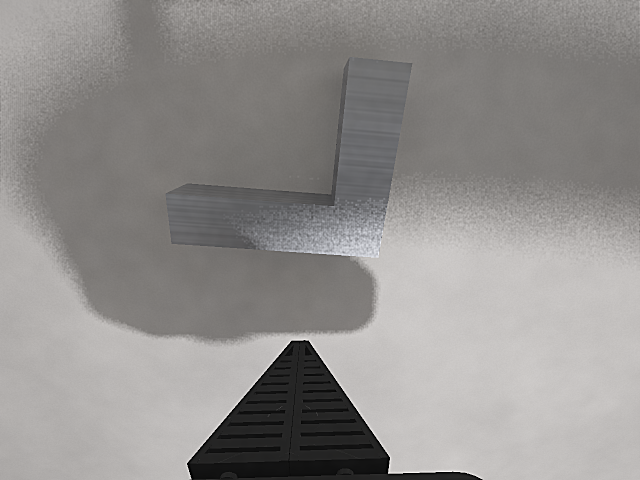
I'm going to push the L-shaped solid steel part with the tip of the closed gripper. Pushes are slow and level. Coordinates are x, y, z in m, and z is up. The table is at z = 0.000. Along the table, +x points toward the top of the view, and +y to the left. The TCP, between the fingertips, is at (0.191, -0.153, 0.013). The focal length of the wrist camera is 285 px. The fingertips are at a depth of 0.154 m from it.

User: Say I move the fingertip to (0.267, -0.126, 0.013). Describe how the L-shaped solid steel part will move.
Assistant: It slides, and turns clockwise by about 20° (seen from above).
